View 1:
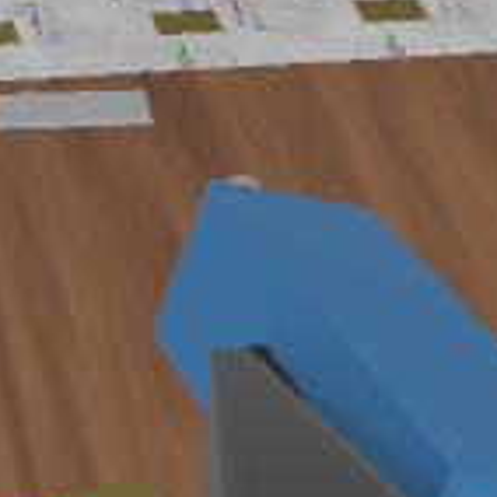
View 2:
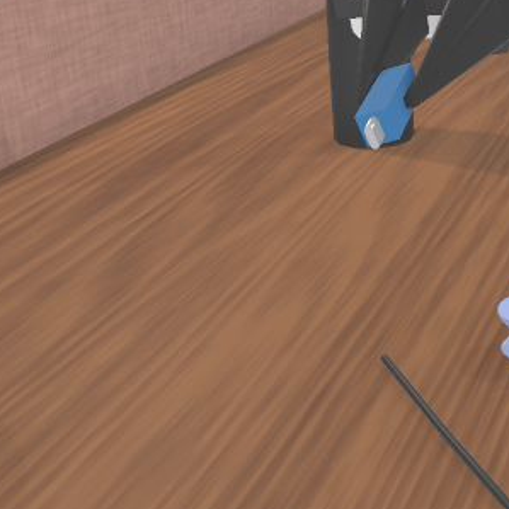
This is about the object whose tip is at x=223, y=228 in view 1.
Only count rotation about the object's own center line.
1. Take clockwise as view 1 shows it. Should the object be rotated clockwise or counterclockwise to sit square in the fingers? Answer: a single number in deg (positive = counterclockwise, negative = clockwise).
13
